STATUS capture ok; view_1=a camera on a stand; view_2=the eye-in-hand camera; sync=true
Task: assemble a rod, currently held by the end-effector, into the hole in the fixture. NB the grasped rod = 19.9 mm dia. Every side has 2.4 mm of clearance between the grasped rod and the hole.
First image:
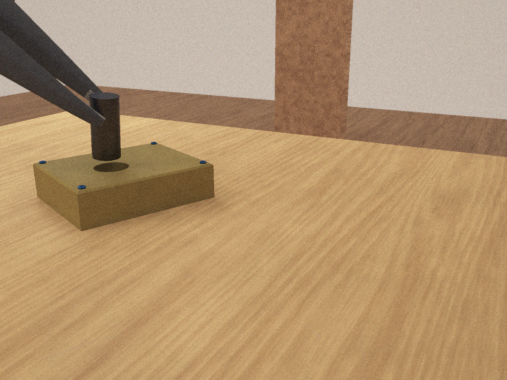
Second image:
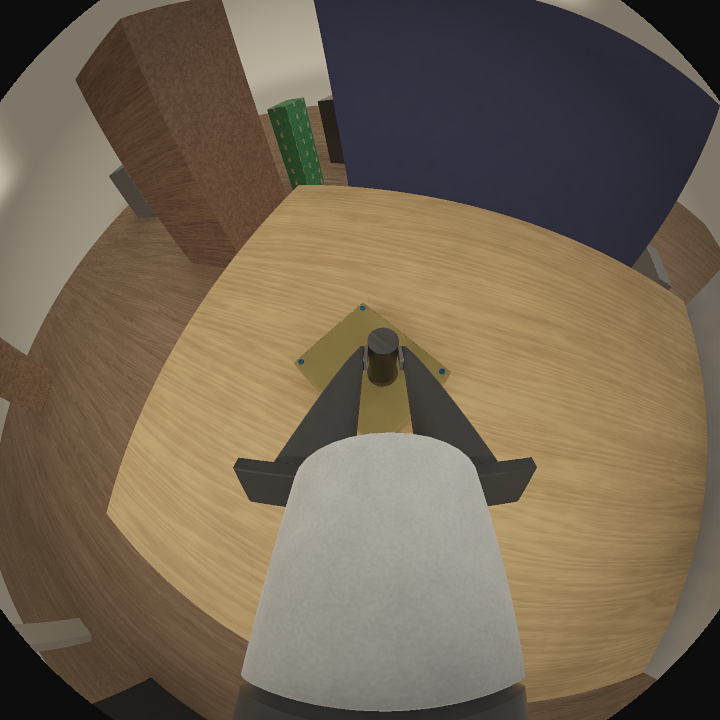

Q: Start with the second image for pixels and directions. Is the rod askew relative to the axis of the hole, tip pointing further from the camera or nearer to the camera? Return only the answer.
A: Nearer
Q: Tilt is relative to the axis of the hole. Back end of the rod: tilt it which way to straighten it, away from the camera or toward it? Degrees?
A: Toward the camera, 4.0°
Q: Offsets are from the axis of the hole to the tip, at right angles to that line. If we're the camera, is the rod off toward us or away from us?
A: toward us
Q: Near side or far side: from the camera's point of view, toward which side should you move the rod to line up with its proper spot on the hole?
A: Far side
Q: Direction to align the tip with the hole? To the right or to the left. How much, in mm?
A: 0.0 mm
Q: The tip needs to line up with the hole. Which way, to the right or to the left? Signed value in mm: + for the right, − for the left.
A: 0.0
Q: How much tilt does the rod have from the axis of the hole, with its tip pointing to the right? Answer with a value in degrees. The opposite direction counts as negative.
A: -3.2
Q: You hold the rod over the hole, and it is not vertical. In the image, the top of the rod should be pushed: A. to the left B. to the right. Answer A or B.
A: A
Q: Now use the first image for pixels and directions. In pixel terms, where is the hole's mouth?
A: (111, 167)
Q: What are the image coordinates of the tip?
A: (106, 156)
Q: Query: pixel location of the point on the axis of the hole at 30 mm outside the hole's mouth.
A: (107, 125)
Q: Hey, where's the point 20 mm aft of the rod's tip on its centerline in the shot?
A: (105, 128)
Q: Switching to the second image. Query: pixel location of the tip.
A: (382, 371)
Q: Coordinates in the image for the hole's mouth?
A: (382, 372)
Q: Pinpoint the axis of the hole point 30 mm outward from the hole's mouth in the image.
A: (380, 355)
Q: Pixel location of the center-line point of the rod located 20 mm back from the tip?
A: (382, 358)
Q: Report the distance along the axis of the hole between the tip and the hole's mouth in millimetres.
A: 7.8 mm
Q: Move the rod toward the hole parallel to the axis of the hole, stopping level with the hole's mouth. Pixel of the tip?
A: (382, 375)
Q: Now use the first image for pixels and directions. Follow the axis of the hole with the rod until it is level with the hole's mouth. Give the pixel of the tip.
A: (107, 167)
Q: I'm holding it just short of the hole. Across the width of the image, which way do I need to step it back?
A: To the right.
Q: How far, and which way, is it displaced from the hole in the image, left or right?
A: 2.6 mm left
